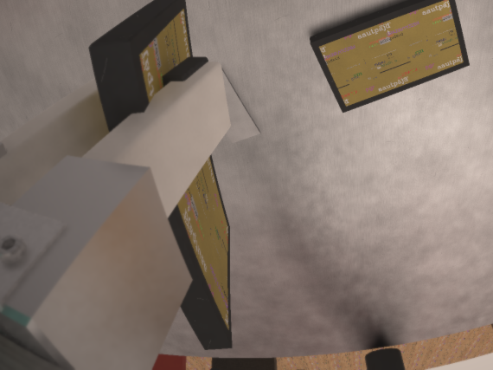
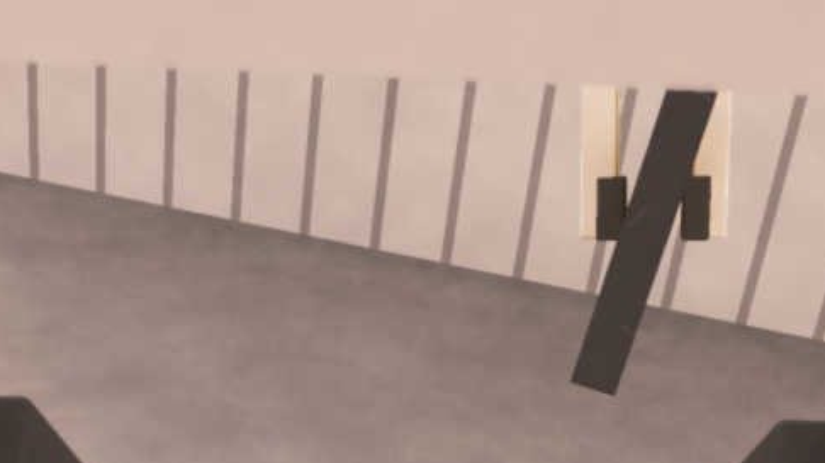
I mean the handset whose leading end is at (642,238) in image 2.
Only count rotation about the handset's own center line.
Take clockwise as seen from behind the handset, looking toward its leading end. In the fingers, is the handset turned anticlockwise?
Yes
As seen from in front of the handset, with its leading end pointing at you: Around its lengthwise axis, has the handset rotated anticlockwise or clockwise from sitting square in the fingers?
Clockwise
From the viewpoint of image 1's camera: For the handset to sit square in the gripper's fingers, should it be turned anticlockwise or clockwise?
Clockwise
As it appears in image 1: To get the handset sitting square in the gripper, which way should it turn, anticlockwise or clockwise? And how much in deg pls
17° clockwise
